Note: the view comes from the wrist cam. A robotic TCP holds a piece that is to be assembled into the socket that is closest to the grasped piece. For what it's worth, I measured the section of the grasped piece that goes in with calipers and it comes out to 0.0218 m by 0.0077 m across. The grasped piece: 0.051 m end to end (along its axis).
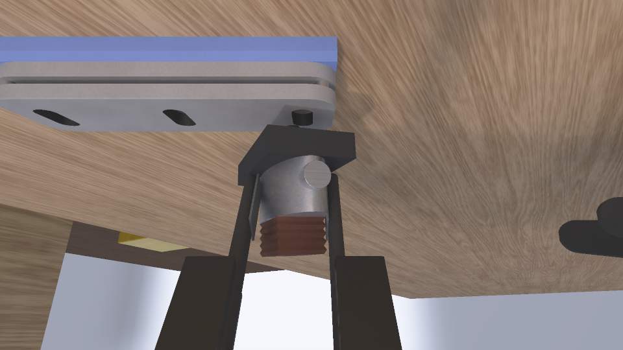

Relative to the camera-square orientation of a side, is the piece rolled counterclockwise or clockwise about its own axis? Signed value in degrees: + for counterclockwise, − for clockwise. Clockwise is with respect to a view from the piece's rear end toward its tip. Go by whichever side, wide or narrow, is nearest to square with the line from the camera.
-18
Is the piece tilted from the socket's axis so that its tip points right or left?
Left
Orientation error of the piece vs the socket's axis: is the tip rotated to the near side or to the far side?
Far side
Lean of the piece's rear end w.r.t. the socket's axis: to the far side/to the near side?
Near side
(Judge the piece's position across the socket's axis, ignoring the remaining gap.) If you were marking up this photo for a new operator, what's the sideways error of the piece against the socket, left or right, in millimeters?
Left, 5.9 mm
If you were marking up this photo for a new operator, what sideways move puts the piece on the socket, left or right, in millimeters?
Right, 5.9 mm
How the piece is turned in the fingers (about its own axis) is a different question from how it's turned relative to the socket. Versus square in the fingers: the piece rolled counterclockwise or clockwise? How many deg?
Clockwise, 21°
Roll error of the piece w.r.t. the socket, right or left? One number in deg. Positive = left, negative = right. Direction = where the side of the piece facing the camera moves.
-21
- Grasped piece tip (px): (288, 131)
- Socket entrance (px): (302, 118)
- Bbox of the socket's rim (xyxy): [291, 109, 312, 125]
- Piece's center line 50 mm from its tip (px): (291, 251)
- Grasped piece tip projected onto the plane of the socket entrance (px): (288, 118)
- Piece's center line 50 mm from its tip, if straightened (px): (287, 251)
